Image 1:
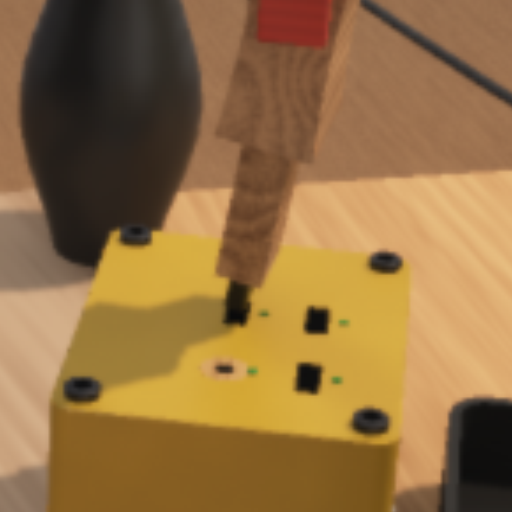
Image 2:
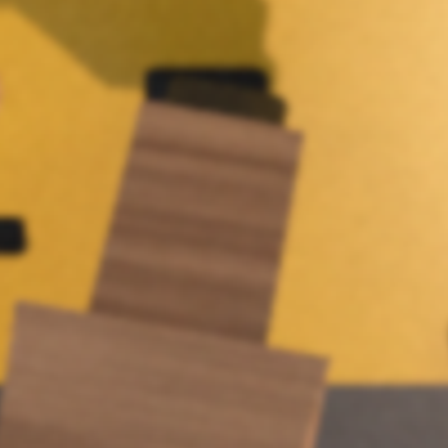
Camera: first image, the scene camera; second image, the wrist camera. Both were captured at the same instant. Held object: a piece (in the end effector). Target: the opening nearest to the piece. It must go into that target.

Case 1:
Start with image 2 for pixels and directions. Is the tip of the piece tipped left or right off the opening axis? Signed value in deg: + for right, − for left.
6
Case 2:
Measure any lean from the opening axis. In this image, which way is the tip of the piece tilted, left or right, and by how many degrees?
Right, 6 degrees
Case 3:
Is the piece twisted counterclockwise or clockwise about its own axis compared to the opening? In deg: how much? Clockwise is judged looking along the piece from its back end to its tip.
clockwise, 8 degrees
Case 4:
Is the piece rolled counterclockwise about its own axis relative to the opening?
no
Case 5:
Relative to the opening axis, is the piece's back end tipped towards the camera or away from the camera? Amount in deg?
away, 8 degrees
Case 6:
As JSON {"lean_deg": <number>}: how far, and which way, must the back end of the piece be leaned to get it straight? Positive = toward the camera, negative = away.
{"lean_deg": 8}
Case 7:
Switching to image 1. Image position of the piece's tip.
(239, 296)
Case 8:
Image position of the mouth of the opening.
(237, 312)
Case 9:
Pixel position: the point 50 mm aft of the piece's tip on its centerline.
(289, 72)
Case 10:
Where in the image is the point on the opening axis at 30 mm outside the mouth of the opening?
(247, 169)
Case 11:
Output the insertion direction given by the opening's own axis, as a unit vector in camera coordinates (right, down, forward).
[-0.07, 0.91, 0.42]
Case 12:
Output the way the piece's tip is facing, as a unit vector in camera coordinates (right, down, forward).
[-0.19, 0.83, 0.52]
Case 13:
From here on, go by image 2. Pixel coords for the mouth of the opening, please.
(206, 89)
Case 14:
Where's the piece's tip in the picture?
(228, 103)
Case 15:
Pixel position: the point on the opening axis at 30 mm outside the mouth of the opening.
(197, 275)
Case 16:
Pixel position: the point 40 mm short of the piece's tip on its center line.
(161, 416)
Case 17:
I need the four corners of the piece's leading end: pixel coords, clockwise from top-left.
(174, 75), (288, 96), (282, 131), (170, 110)
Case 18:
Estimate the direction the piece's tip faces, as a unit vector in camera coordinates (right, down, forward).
[0.12, -0.75, 0.65]
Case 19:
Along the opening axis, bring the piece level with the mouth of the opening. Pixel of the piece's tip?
(229, 90)
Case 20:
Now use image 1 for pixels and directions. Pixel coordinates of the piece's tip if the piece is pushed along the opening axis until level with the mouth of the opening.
(239, 307)
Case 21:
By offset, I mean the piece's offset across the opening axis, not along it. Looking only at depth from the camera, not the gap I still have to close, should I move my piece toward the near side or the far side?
Toward the near side.
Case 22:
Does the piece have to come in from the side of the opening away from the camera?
Yes
